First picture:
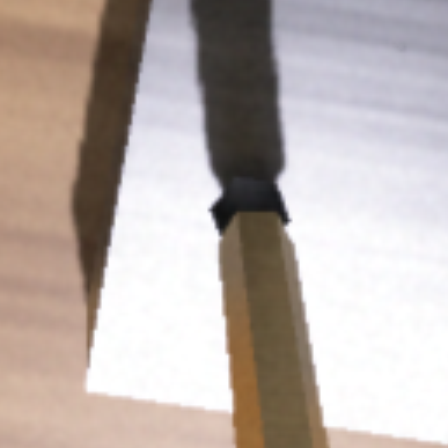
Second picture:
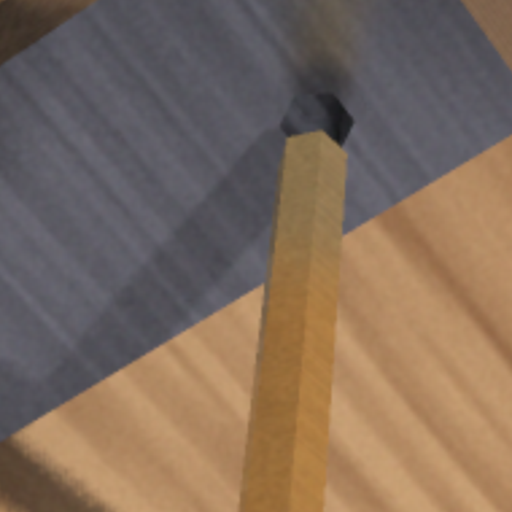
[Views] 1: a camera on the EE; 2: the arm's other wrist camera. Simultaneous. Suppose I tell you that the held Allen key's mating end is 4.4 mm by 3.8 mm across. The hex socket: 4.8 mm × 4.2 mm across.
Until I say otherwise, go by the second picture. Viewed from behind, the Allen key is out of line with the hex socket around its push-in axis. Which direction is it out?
Counterclockwise

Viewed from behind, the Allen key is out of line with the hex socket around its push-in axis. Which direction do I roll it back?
Clockwise

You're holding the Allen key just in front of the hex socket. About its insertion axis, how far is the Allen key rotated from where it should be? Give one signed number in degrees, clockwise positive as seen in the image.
-9°
